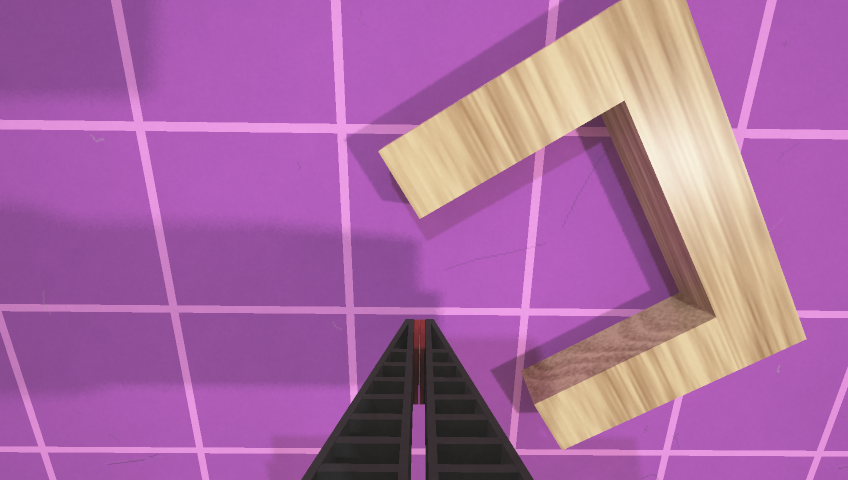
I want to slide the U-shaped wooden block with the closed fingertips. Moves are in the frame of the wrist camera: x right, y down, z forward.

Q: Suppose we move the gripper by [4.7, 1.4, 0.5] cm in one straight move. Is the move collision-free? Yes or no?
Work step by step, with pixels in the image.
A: Path of the gripper's tip: [419, 345] to [573, 388]
Height above the table: 1.1 cm to 1.1 cm
After 3.0 cm, a finger hits the U-shaped wooden block at [534, 404].
Answer: No
